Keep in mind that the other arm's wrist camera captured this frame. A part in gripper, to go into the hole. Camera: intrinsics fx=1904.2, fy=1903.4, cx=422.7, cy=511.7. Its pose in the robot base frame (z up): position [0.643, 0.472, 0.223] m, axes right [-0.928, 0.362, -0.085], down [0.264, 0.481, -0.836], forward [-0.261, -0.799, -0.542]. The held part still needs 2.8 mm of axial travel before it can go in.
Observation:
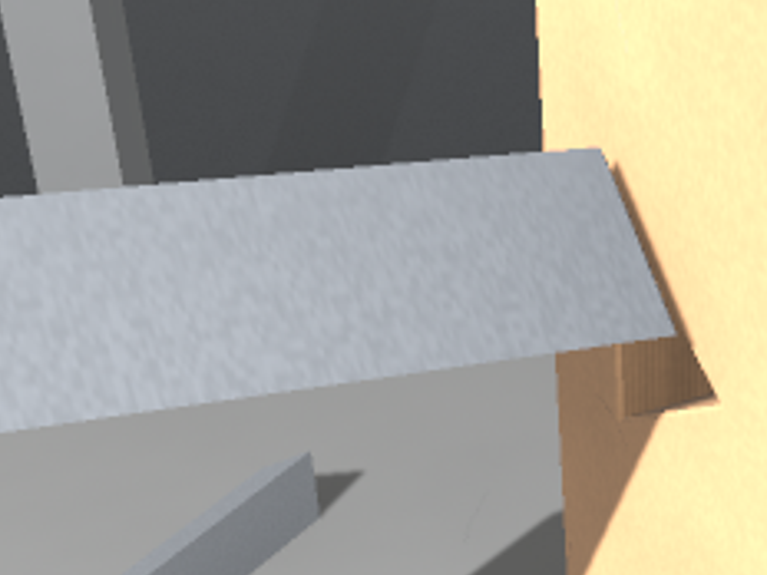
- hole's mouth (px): [648, 341]
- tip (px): [614, 270]
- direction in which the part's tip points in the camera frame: [0.87, -0.16, 0.47]
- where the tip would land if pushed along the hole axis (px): [645, 262]
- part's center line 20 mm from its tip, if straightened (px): [381, 329]
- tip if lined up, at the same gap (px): [617, 349]
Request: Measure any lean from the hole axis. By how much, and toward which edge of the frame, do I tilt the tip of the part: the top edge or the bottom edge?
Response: 6° toward the top edge
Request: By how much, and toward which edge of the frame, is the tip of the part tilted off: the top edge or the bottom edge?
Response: 6° toward the bottom edge
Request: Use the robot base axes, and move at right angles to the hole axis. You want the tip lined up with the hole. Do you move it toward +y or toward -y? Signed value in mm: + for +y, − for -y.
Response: +0.1
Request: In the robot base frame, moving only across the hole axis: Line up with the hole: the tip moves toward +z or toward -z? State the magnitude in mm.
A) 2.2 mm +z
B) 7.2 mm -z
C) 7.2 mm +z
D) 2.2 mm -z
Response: B
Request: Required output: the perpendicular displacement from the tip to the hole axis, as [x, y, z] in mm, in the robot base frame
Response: [0.0, 0.1, -7.2]
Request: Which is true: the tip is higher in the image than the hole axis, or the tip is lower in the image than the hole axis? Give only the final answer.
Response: higher
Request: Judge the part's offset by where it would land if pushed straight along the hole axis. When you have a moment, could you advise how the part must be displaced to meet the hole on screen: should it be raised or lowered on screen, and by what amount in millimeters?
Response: Lowered, 6.3 mm
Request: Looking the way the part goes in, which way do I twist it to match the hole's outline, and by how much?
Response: Counterclockwise, 9°
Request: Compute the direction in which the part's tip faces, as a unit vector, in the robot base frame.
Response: [-0.97, -0.14, -0.19]
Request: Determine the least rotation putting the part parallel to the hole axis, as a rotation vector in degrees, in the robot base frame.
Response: [0, 11, -8]
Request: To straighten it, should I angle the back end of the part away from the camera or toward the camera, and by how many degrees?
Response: Away from the camera, 12 degrees
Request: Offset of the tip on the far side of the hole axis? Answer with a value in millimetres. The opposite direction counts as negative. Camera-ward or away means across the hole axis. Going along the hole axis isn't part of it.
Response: -3.4
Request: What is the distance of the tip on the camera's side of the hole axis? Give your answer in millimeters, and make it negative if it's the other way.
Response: +3.4
